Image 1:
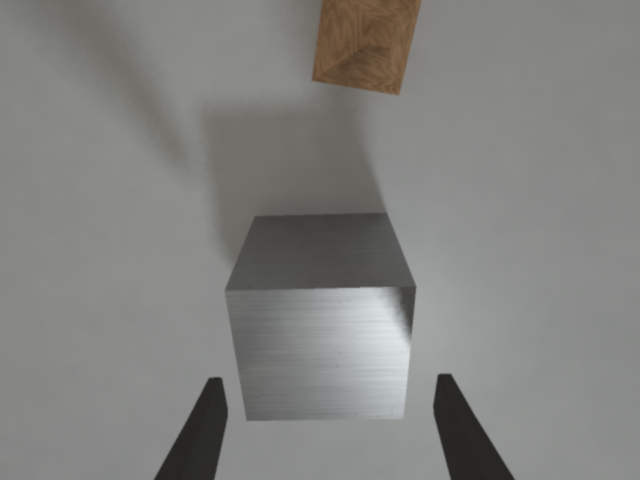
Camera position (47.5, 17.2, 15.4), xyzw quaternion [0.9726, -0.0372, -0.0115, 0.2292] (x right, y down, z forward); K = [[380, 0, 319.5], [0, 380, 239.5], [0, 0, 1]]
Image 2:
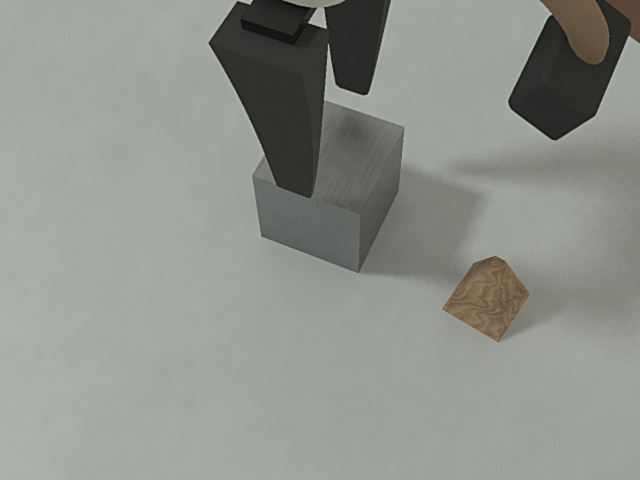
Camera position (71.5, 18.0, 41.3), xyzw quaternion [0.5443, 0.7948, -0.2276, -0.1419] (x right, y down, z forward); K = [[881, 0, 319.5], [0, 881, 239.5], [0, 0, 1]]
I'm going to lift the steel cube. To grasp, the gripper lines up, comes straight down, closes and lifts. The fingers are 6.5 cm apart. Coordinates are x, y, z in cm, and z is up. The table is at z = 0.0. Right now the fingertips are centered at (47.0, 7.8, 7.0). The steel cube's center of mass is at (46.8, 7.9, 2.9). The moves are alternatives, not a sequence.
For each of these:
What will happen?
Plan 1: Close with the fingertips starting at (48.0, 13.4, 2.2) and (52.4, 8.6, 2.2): It slips out as the fingers close.
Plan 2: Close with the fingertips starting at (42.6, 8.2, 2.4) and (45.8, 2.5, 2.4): It slips out as the fingers close.
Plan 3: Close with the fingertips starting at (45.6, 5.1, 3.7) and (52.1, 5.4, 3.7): A finger hits the steel cube on the way in.
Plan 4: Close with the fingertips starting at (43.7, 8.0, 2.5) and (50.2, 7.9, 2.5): It's held firmly, and lifts cleanly.
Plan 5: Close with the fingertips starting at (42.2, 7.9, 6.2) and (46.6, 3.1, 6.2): The fingers miss it, and close on air.
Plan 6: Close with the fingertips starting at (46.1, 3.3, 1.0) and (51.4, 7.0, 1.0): It slips out as the fingers close.
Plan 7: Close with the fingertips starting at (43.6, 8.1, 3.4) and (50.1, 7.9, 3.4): It's held firmly, and lifts cleanly.
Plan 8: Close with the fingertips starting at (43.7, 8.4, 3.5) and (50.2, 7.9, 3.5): It's held firmly, and lifts cleanly.
